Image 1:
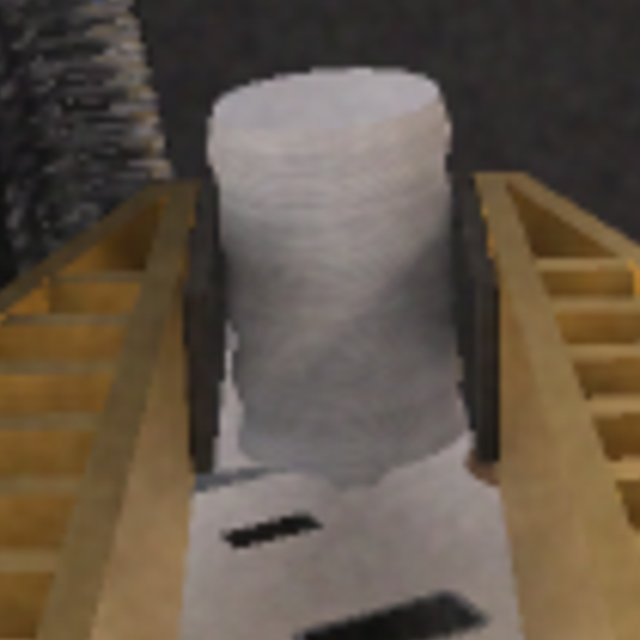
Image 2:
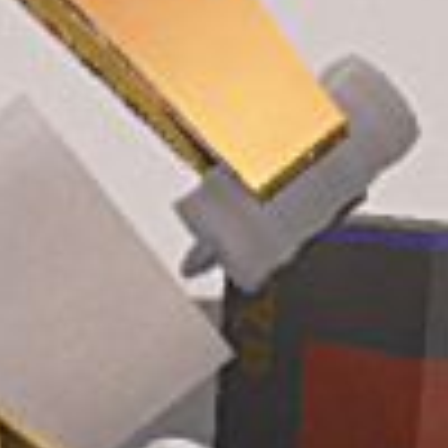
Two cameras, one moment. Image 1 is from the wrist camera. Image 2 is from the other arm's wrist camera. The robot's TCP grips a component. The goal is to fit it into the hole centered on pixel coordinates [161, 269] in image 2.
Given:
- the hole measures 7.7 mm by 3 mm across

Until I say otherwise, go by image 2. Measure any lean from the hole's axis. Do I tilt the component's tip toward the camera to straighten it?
No.

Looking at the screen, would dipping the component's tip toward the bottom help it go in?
No

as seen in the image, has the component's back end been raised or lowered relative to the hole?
it's been raised.

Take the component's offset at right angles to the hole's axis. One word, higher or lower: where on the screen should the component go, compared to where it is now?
higher

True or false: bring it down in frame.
False

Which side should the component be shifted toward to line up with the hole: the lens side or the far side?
the far side

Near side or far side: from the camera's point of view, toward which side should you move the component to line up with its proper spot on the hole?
Far side

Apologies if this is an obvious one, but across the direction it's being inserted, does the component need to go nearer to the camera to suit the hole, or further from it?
further
